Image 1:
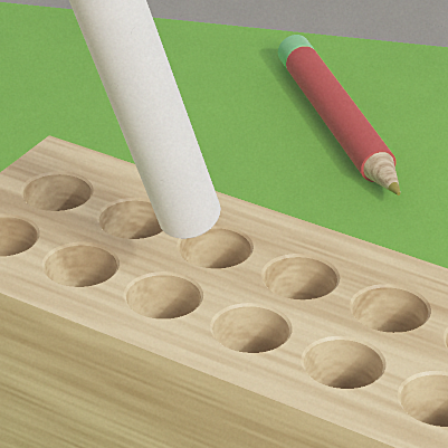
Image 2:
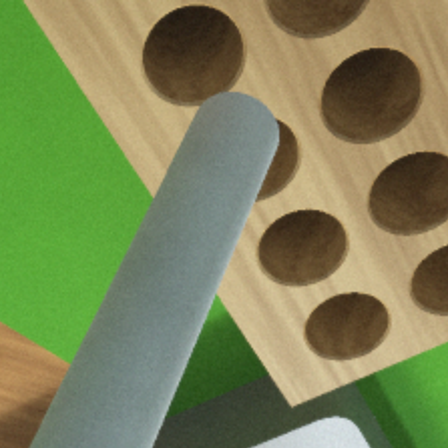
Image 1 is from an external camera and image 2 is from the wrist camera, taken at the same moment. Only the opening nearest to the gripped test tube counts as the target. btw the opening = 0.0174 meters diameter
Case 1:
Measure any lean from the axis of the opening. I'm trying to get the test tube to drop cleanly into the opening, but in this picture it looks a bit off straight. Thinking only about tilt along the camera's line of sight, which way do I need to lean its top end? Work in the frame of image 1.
Away from the camera

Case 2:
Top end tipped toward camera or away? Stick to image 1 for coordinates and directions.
toward

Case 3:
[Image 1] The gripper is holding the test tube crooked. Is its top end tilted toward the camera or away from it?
toward

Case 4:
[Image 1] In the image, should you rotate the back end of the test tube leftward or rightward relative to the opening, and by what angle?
Rightward, 15°

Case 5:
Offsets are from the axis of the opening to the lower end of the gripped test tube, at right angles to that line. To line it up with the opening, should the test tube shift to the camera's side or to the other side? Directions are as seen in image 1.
the camera's side

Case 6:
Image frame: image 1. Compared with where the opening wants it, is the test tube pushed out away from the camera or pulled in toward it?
Pushed out

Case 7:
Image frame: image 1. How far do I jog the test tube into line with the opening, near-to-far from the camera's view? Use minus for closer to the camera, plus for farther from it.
-1.2 mm

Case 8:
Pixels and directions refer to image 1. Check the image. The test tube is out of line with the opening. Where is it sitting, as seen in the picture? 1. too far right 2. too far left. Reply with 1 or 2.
1

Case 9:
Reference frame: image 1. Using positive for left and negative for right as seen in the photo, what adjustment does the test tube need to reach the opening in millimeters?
+6.2 mm
